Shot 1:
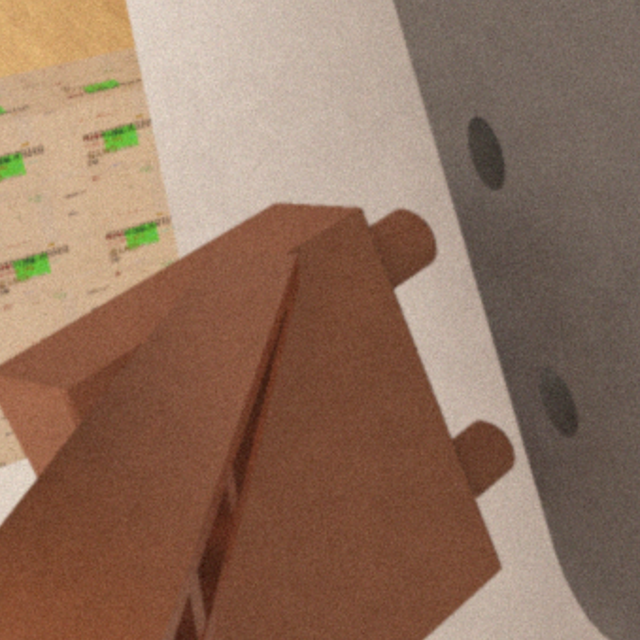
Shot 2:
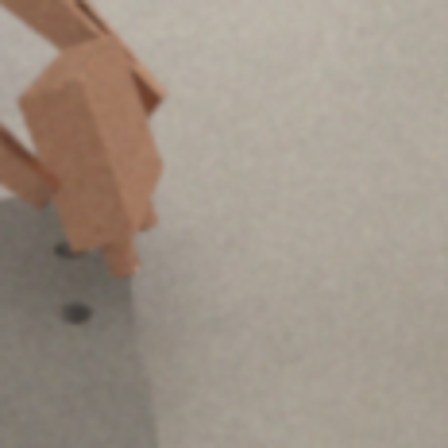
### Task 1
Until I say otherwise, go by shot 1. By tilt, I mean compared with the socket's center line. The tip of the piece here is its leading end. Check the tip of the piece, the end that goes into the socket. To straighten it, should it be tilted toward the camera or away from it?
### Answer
Toward the camera
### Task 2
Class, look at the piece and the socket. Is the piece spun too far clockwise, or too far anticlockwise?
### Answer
clockwise
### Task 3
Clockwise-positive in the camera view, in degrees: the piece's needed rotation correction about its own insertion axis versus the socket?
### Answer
-11°
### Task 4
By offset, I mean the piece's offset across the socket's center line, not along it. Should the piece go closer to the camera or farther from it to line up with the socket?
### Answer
Closer
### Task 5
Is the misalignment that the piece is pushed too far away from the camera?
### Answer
Yes
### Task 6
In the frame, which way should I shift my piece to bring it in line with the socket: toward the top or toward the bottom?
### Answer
top
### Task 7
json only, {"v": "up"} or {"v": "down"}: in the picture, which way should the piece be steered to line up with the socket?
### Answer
{"v": "up"}
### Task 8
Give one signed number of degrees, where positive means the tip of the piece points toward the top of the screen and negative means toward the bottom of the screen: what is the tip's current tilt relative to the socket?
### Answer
14
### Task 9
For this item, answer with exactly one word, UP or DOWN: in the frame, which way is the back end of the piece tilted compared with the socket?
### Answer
DOWN
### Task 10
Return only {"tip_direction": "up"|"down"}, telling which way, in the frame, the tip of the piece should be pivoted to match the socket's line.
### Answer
{"tip_direction": "down"}
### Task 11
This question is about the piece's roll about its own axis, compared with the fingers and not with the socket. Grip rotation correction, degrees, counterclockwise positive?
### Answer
-21°
